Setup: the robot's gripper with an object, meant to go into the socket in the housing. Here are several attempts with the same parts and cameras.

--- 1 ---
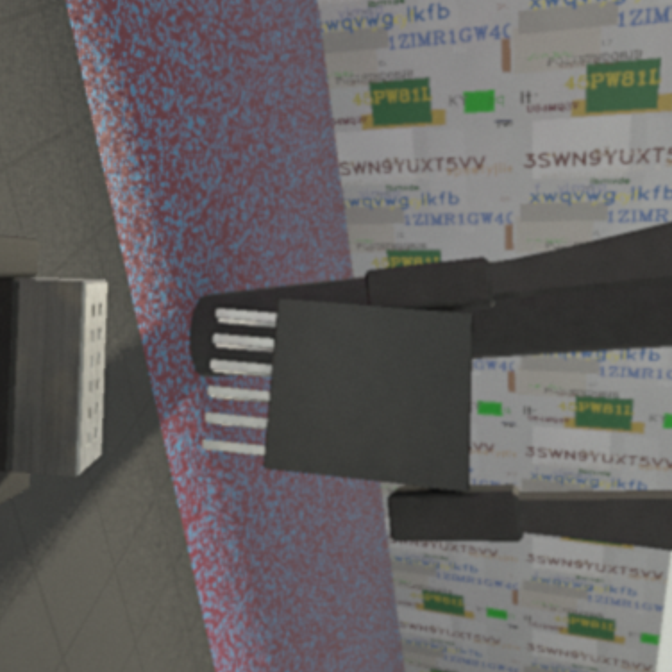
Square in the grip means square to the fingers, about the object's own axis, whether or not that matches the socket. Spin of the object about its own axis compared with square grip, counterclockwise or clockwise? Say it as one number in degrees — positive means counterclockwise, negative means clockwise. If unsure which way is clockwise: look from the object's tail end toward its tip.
-5

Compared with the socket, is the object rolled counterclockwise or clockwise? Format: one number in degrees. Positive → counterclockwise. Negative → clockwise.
-14

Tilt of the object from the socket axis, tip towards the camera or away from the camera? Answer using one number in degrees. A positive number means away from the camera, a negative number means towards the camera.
0

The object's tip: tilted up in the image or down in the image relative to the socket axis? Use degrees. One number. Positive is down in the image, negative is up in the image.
-2

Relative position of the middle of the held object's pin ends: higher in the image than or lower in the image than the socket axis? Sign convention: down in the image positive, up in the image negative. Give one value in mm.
-0.1

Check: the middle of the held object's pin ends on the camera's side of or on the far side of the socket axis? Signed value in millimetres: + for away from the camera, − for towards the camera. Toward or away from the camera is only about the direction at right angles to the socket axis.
+0.1
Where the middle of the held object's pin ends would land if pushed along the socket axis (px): (94, 372)

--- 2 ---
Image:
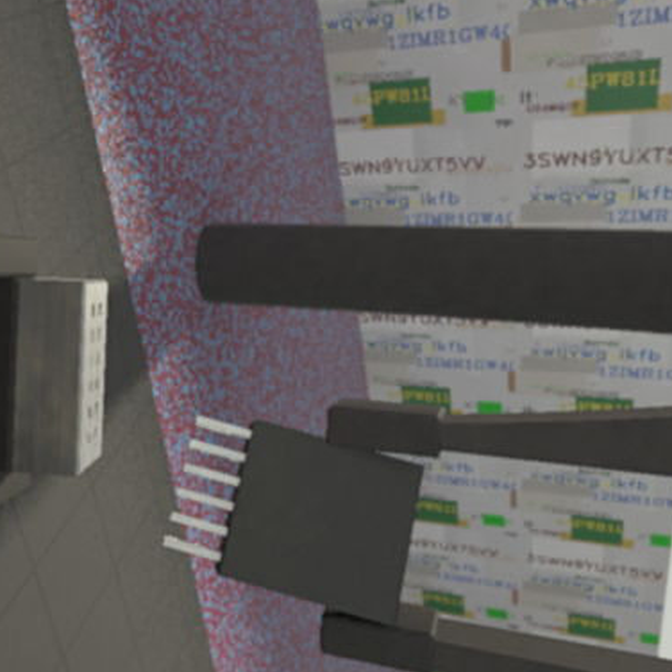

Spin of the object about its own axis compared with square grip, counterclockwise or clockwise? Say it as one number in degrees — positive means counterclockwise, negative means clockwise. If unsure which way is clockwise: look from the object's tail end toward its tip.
-16

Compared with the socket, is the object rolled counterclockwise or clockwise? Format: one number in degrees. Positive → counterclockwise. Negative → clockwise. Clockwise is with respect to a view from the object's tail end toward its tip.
-17

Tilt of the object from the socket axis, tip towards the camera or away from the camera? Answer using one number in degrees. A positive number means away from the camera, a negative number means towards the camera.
-9

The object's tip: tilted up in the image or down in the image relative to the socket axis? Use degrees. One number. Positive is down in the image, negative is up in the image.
-12

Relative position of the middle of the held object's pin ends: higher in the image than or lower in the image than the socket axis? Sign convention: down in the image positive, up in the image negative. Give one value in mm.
+14.0

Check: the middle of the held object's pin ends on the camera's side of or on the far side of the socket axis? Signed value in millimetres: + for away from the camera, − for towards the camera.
+10.9
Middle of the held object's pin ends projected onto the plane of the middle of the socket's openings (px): (104, 473)

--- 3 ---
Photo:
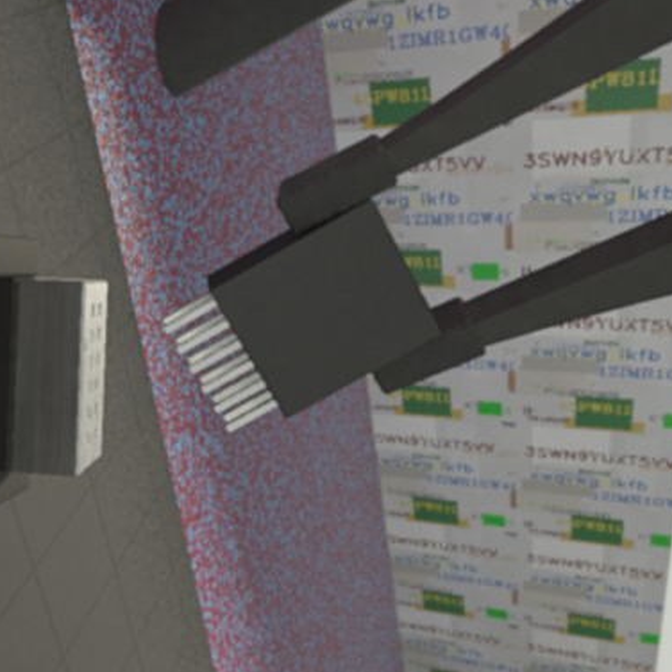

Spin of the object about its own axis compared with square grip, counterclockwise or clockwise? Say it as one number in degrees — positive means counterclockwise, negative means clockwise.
0

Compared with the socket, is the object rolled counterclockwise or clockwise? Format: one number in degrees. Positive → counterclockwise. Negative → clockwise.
+18

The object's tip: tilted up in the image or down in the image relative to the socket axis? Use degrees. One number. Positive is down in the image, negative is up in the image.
+32

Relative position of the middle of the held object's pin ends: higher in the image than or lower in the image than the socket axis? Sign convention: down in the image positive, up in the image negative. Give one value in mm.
-0.5

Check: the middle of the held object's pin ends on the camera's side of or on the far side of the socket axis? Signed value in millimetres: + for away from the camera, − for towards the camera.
+6.3
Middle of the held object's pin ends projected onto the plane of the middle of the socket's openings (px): (105, 370)

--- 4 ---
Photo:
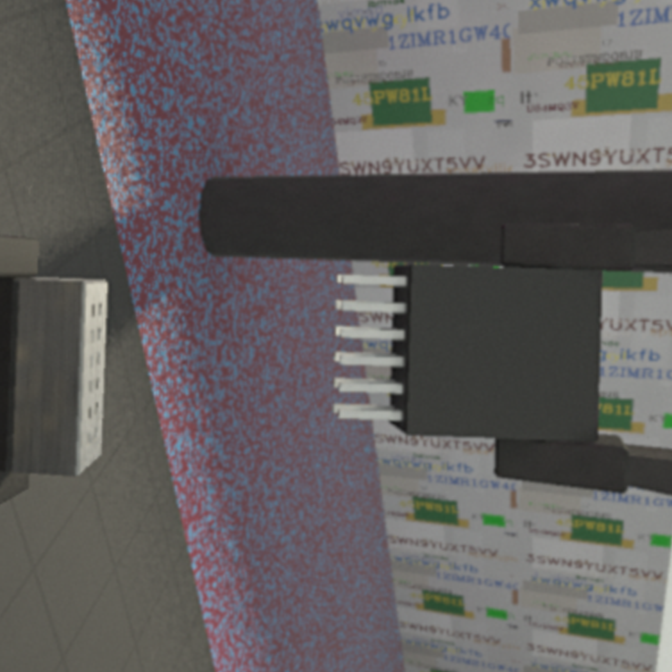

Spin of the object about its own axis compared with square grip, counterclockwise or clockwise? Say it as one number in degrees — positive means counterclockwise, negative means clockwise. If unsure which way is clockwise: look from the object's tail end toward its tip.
0

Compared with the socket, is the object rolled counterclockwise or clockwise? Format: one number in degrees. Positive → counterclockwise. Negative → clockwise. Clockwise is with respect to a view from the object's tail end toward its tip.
0

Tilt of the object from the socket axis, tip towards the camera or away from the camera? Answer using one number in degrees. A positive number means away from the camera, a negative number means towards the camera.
-9

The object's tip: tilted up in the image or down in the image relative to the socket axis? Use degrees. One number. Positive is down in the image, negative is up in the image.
+1

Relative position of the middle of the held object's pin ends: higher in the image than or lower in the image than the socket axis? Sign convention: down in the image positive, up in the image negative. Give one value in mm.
-5.5

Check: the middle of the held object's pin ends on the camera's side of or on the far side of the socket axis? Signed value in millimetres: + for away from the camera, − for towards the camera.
-0.9
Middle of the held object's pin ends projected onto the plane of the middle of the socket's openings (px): (95, 333)

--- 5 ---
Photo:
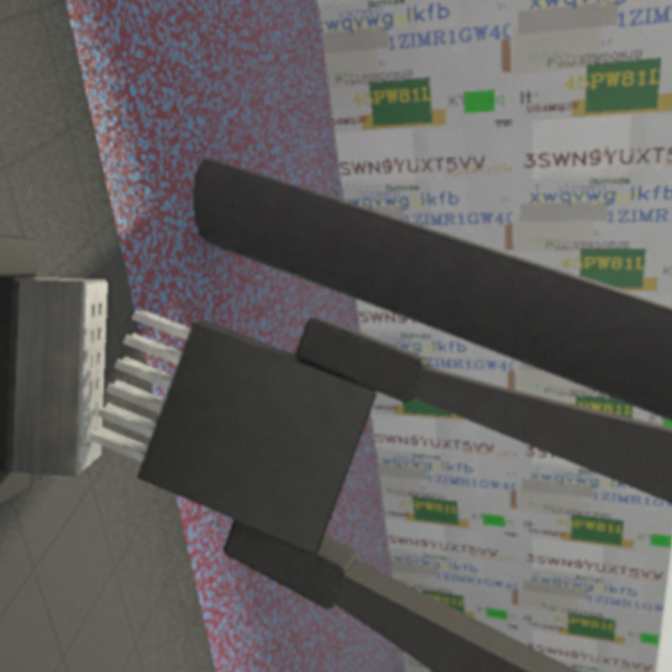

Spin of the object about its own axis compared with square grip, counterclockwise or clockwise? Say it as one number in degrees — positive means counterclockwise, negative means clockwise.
0

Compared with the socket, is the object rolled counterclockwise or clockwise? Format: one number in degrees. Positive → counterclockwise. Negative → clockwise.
0

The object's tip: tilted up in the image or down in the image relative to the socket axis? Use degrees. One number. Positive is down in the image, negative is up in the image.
-18

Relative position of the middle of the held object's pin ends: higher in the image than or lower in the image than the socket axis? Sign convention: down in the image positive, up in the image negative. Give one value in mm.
-0.1

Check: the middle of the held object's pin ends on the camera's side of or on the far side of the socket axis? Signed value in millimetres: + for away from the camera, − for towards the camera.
-0.1
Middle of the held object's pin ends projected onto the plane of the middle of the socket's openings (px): (93, 372)

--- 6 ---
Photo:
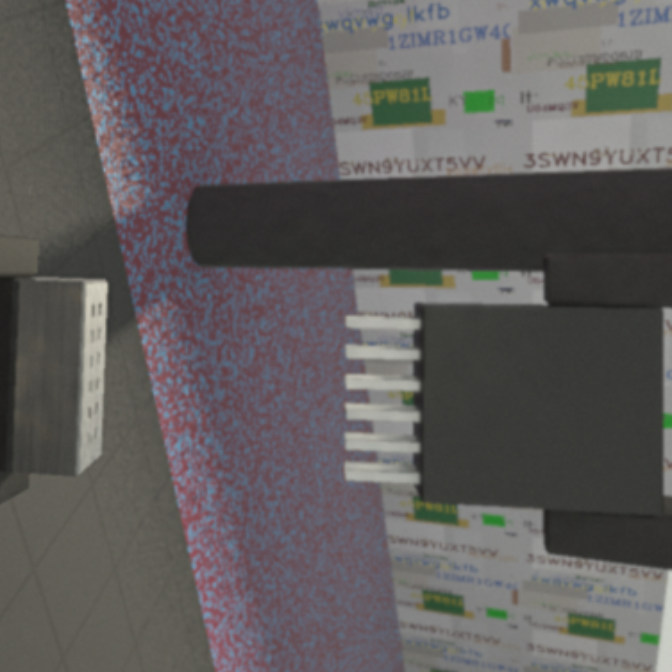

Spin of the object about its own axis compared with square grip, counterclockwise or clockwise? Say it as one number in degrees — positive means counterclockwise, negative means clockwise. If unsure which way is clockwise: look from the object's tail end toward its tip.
0

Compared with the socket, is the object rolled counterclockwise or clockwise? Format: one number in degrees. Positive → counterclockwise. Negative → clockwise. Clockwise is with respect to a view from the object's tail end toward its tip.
0

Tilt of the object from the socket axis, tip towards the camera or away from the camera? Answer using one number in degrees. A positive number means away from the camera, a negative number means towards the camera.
+1

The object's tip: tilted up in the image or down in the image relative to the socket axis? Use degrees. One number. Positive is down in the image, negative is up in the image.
+1

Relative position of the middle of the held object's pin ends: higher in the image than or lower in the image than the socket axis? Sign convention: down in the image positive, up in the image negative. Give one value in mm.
+1.1

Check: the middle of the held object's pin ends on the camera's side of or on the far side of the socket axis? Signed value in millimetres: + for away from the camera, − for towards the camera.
-12.0
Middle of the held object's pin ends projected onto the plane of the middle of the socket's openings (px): (68, 380)

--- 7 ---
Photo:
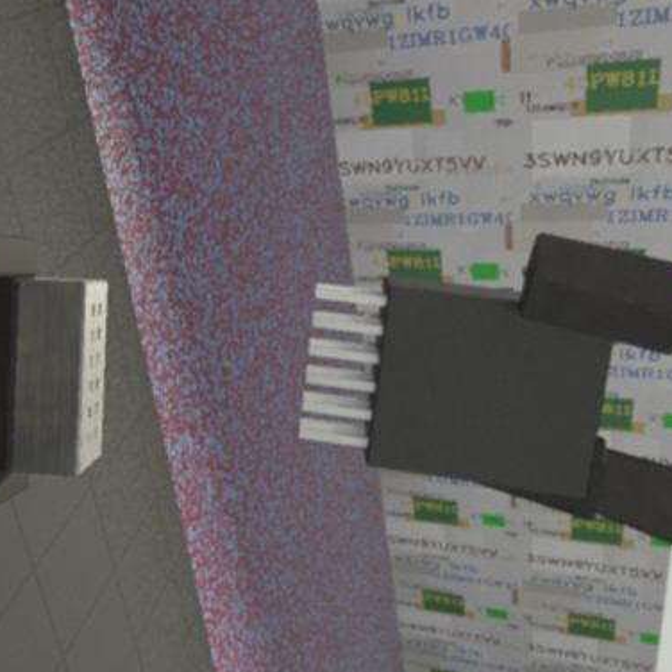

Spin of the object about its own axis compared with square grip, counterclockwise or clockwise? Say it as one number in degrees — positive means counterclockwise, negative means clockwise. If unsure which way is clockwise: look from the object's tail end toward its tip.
-28

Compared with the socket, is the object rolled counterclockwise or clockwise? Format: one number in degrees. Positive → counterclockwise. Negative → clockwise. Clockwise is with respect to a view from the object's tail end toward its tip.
+8

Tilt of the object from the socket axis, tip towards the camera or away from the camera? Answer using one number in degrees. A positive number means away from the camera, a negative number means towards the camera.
-1

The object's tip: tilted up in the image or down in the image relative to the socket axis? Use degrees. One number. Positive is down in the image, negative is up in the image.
-5

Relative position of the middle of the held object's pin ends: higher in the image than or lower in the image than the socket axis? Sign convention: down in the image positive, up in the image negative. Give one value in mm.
-3.2

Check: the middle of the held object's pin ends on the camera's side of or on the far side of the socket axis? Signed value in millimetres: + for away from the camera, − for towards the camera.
-8.6
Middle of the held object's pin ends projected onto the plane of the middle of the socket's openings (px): (78, 348)

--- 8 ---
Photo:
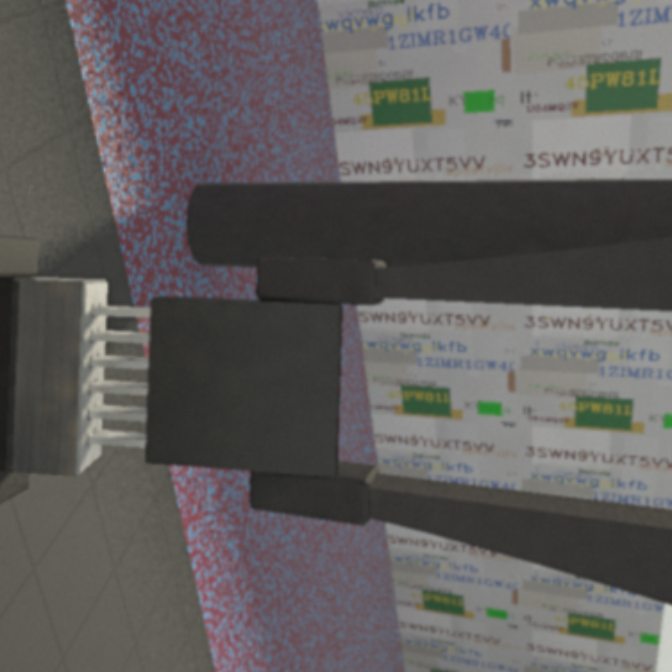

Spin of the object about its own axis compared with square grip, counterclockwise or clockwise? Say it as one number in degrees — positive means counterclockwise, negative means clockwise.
0

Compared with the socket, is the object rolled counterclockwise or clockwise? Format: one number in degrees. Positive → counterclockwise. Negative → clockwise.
0

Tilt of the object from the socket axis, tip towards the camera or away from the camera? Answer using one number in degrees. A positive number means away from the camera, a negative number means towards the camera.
0

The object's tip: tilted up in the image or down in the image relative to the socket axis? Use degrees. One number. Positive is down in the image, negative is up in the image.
0

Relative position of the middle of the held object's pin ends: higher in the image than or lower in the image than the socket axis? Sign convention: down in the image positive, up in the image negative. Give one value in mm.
0.0

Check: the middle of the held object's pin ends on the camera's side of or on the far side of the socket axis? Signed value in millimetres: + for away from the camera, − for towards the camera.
0.0
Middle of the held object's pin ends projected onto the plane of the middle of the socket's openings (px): (94, 373)
